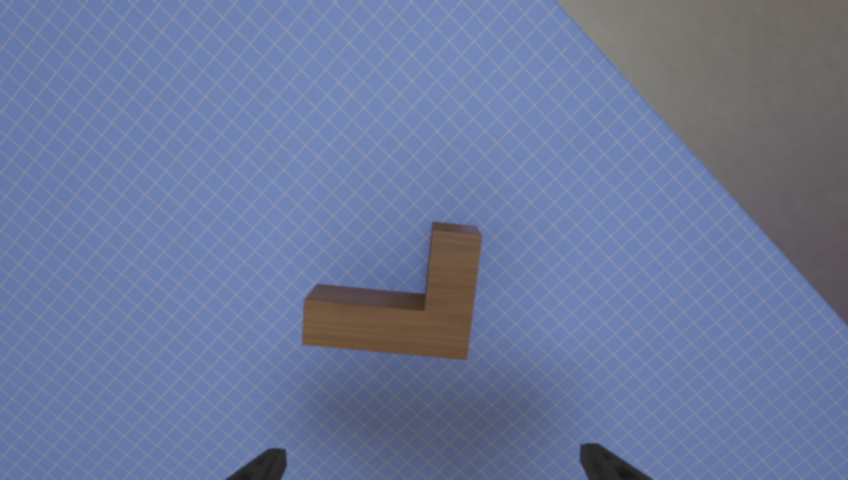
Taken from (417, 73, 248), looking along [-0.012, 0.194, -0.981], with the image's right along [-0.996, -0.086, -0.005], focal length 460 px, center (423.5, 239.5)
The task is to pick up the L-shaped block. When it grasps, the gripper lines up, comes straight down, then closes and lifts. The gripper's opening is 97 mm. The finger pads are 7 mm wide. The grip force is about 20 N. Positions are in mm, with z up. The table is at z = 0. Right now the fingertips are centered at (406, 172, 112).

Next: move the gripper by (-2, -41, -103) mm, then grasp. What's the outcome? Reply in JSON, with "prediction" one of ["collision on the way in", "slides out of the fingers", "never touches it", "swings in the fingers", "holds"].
{"prediction": "holds"}

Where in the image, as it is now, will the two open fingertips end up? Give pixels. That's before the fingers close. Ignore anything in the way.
(349, 262) and (531, 258)

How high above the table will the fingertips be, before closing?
9 mm

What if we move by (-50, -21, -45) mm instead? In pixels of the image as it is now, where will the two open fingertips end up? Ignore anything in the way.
(438, 351) and (670, 347)

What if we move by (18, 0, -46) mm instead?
(277, 382) and (502, 378)

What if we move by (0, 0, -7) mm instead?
(292, 444) and (573, 439)
